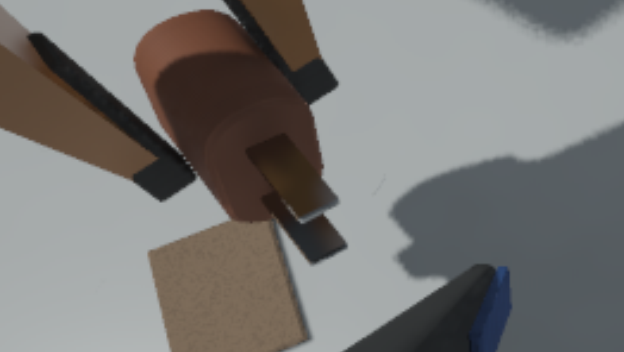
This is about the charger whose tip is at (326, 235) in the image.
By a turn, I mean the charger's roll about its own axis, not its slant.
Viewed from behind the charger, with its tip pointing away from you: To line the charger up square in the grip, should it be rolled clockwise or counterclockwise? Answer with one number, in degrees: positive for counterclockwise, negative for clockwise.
-16.3
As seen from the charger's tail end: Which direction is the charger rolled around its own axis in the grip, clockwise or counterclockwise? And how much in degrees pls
16.3° counterclockwise
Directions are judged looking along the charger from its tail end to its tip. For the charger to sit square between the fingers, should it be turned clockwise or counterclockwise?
clockwise
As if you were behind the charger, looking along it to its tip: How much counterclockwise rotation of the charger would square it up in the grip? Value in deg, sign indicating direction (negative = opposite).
-16.3
